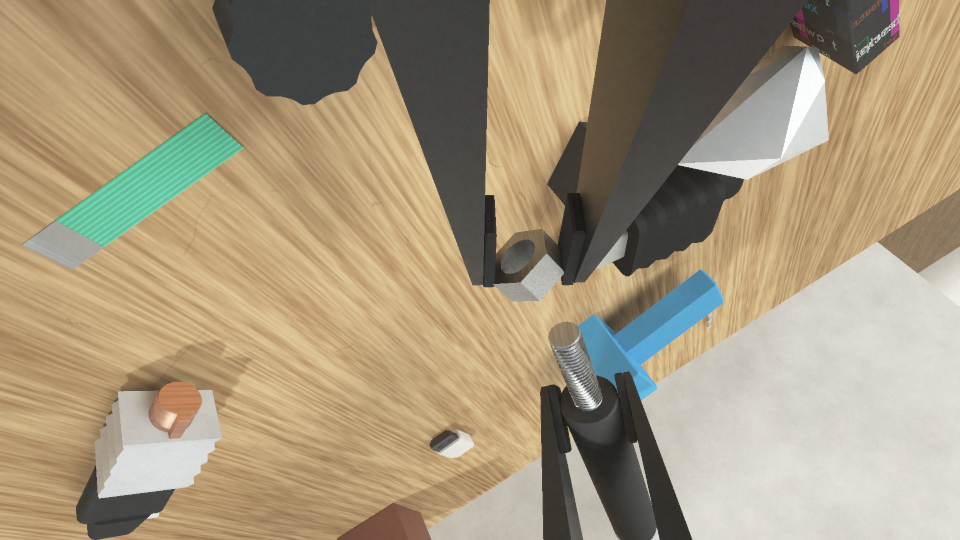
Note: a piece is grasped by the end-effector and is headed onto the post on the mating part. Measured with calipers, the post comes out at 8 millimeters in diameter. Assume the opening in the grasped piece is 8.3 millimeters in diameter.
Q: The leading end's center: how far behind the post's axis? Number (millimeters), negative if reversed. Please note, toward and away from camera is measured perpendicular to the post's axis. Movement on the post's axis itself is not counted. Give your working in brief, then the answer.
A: Leading end at (536, 275), post at (563, 334)
Gap along the axis ≈ 22.7 mm
Pushed straight on, it lands at (562, 341)
Its miss has a component of 6.4 px toward the viewer
Scale that way ≈ 3.36 px/mm
Offset = 6.4 / 3.36 = 1.9 mm
Answer: -1.9

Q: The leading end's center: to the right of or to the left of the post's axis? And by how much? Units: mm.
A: 1.0 mm left

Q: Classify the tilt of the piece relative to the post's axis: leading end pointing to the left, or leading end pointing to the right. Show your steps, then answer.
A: Leading end at (536, 275)
10 mm back along its center line: (508, 247)
If it were straight, that would be at (523, 240)
The difference has a component of 16.8 px to the left
At about 5.15 px/mm, that's 16.8 / 5.15 = 3.3 mm
Its tail end leans asin(3.3 / 10) = 19° that way, so its leading end points to the right
Answer: Right
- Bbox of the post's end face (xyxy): [547, 321, 580, 347]
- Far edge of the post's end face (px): (559, 322)
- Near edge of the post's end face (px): (568, 346)
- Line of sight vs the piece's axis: 52°
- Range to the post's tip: 13.5 cm
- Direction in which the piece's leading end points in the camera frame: [0.62, 0.56, 0.55]
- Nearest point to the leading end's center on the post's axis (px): (539, 267)
